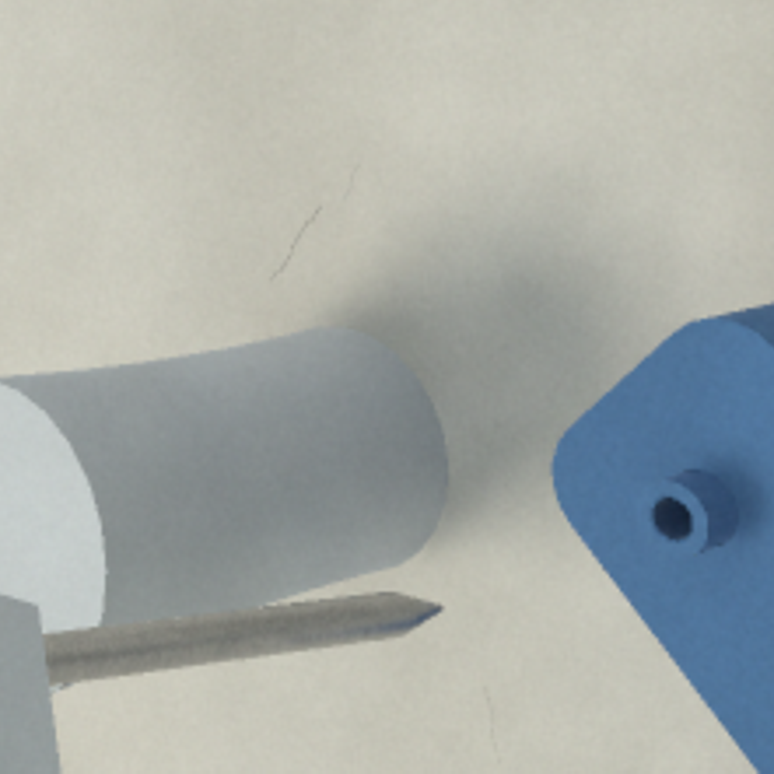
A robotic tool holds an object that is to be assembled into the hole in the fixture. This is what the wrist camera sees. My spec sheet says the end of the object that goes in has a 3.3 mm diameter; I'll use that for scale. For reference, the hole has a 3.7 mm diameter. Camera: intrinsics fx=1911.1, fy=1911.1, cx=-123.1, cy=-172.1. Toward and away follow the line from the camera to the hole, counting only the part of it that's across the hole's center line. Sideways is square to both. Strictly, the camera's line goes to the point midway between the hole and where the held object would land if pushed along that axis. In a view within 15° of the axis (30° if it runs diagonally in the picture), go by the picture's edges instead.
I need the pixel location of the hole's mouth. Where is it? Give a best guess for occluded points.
(671, 519)
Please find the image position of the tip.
(440, 608)
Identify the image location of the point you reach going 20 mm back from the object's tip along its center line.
(240, 634)
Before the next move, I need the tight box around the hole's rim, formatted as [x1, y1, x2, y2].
[651, 498, 691, 540]
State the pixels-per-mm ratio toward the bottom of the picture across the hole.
12.4
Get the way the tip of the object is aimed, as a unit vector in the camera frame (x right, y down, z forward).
[0.86, 0.11, 0.50]
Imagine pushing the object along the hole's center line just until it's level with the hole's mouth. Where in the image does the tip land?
(677, 521)
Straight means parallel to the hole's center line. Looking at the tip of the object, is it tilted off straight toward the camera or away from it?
Toward
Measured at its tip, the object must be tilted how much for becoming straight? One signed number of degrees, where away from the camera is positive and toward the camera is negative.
+8°
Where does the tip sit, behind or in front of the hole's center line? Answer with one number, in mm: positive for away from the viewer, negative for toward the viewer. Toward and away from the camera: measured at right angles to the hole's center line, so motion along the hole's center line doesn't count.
0
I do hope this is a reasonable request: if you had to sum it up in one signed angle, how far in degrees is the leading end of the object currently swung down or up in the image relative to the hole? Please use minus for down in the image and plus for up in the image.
-8°
